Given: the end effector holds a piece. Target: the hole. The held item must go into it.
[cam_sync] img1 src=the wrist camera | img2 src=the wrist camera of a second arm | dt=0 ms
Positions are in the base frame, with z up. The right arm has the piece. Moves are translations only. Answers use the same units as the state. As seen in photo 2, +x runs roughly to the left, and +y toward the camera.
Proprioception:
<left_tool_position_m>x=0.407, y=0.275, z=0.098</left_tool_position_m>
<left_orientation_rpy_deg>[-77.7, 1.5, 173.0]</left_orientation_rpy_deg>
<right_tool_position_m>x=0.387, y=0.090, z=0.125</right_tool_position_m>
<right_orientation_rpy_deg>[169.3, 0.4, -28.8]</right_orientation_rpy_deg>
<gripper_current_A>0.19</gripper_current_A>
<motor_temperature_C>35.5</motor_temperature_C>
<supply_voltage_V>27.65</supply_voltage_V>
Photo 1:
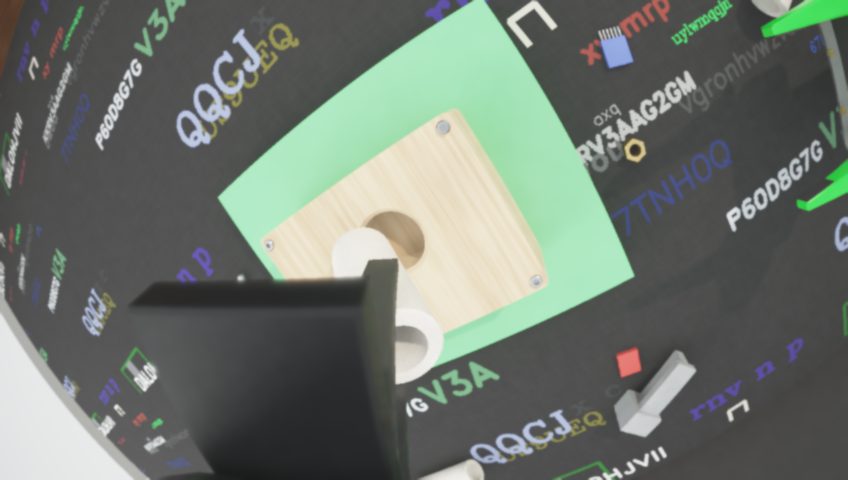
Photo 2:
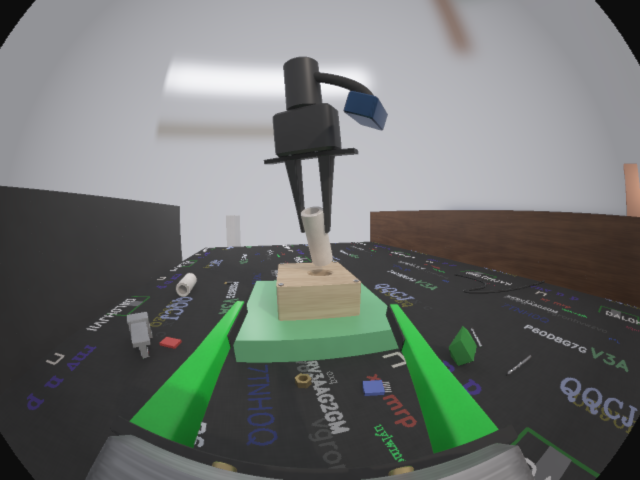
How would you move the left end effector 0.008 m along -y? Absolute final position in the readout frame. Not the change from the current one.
x=0.407, y=0.267, z=0.098
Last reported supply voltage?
27.65 V
